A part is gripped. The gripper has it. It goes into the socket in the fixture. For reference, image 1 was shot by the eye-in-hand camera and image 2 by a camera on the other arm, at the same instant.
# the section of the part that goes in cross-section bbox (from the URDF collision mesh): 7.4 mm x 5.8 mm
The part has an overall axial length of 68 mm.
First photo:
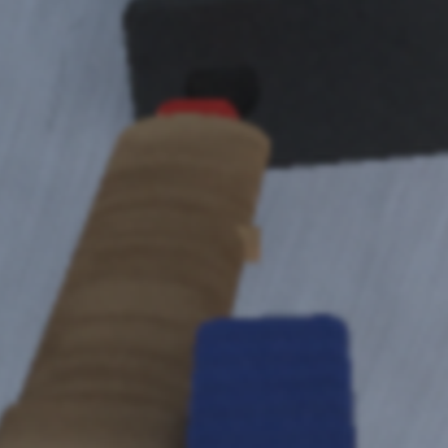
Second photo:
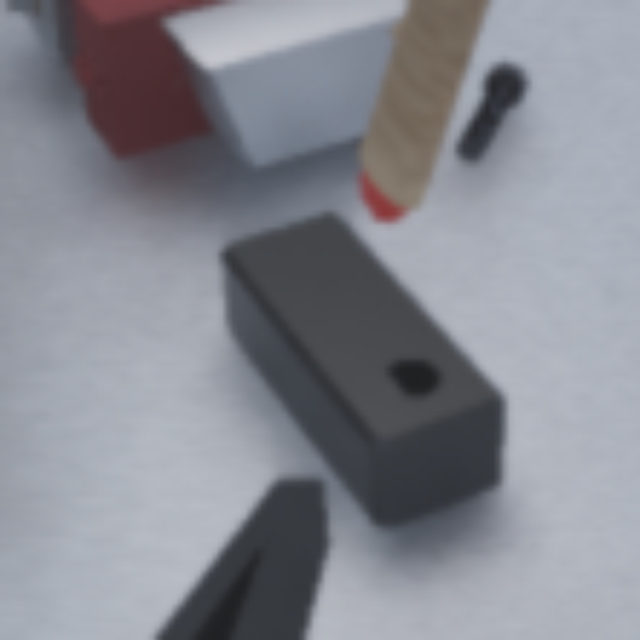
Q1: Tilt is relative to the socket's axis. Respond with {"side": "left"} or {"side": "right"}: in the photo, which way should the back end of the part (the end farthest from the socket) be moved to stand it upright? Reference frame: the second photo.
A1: {"side": "left"}

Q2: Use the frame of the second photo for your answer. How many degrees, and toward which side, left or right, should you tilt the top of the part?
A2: 16 degrees, left

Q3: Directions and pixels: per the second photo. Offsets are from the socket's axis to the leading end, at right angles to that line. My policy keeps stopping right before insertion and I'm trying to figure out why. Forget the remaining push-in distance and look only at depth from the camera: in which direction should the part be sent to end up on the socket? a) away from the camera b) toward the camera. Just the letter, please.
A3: a

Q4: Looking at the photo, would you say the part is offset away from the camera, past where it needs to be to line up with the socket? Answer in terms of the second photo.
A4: No

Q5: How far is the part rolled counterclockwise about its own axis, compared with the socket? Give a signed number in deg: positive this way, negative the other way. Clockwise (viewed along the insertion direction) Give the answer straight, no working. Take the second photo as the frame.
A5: -4

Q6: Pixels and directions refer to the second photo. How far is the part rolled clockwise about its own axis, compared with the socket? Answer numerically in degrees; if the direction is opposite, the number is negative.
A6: 4
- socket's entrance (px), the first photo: [222, 89]
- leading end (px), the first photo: [201, 115]
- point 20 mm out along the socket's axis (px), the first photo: [212, 137]
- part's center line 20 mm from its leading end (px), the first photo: [164, 238]
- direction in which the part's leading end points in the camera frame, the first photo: [0.17, -0.51, 0.84]
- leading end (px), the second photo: [380, 210]
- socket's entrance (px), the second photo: [411, 378]
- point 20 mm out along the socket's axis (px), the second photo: [409, 252]
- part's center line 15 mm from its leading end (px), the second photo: [414, 104]
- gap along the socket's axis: 27.6 mm
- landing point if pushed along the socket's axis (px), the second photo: [385, 388]
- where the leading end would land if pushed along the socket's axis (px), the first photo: [217, 52]
